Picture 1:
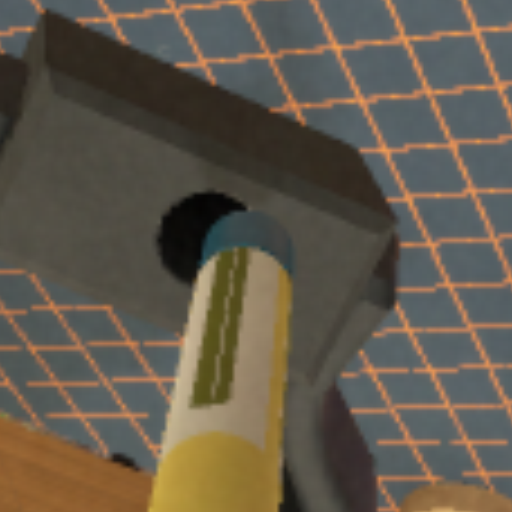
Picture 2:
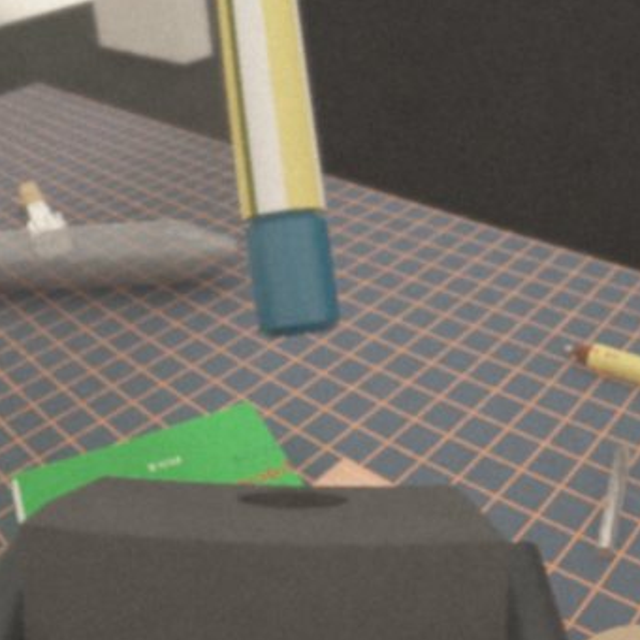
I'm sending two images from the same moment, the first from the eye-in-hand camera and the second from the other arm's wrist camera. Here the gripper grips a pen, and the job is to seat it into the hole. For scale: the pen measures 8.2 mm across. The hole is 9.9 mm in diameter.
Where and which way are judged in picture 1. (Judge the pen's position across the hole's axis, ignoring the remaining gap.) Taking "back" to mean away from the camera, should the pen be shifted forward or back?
back
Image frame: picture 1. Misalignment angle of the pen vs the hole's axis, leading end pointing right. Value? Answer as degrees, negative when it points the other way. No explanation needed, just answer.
+8
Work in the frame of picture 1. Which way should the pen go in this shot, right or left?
It should go left.
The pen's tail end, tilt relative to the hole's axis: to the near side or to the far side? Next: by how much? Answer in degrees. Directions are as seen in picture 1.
near side, 4°
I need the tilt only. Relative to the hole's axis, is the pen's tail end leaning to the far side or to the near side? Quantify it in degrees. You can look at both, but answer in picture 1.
near side, 4°
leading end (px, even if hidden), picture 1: (249, 250)
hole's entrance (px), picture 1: (208, 240)
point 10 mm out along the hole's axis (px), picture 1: (217, 275)
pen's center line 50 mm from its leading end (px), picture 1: (218, 483)
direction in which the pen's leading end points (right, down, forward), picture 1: [-0.01, -0.22, 0.98]
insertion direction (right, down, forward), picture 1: [-0.17, -0.25, 0.95]
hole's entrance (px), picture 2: (294, 498)
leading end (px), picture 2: (300, 334)
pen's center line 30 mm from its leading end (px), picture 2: (262, 42)
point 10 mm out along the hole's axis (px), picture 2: (294, 390)
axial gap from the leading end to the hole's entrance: 15 mm
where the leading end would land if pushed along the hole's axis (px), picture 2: (300, 489)
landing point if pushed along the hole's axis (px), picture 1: (232, 198)
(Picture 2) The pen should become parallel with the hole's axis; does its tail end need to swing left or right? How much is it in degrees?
right, 9°
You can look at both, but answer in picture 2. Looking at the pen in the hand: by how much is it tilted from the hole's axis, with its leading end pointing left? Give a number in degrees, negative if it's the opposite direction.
-9
